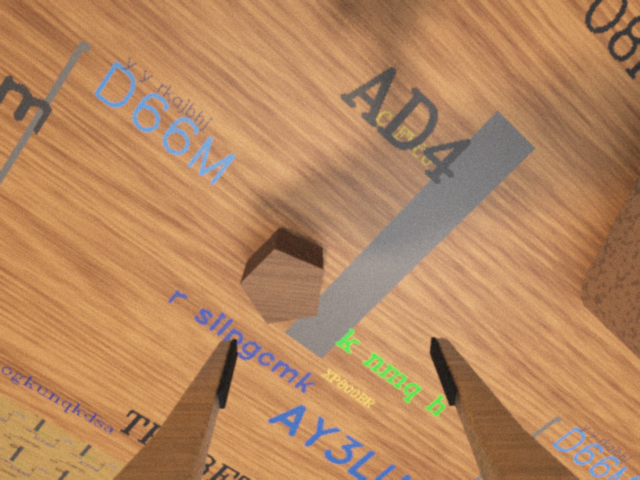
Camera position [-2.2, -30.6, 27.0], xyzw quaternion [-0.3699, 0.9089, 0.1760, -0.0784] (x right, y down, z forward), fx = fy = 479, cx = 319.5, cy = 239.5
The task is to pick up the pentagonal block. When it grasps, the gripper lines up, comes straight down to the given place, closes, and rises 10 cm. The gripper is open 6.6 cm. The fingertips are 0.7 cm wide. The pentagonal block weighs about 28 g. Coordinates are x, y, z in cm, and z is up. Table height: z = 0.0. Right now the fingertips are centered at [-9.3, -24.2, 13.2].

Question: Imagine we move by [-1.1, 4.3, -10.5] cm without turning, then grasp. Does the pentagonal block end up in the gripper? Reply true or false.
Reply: true

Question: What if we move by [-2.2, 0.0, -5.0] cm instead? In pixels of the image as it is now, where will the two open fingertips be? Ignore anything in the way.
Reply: [291, 311] and [437, 309]

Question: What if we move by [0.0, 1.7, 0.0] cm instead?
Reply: [205, 376] and [392, 374]

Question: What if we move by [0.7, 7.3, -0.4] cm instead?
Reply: [102, 445] and [273, 443]

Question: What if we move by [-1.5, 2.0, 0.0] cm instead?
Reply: [234, 404] and [416, 402]

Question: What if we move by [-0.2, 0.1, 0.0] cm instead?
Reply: [241, 352] and [432, 350]

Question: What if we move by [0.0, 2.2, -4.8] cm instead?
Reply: [221, 313] and [368, 312]

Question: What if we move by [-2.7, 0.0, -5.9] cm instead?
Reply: [299, 306] and [438, 305]

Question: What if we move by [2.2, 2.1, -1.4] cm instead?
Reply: [158, 324] and [338, 323]
